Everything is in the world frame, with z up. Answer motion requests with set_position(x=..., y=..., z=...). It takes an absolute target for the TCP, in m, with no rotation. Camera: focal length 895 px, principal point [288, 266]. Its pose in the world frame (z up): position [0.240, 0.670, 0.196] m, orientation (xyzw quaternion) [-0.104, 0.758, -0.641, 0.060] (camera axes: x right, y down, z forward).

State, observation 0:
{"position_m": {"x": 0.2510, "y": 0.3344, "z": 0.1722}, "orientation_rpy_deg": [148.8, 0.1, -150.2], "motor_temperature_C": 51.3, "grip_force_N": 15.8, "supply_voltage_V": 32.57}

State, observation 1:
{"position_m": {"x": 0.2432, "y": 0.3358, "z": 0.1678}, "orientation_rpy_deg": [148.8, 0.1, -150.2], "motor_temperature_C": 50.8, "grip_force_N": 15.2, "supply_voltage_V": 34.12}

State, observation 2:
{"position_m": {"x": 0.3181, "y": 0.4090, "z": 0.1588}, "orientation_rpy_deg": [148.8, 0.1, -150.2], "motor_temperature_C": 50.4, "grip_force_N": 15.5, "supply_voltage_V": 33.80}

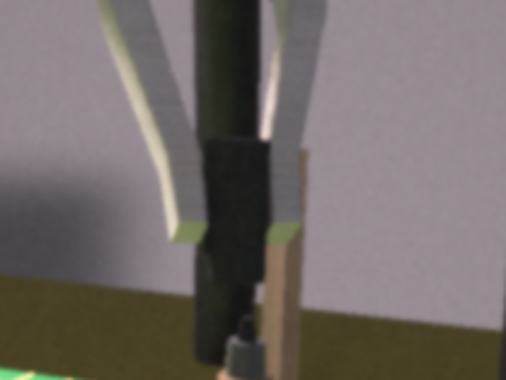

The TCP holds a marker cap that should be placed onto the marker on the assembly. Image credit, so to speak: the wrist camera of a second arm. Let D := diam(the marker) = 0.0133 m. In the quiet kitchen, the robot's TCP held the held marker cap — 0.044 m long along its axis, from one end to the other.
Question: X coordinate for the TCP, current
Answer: 0.3181

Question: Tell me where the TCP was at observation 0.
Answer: {"x": 0.2510, "y": 0.3344, "z": 0.1722}
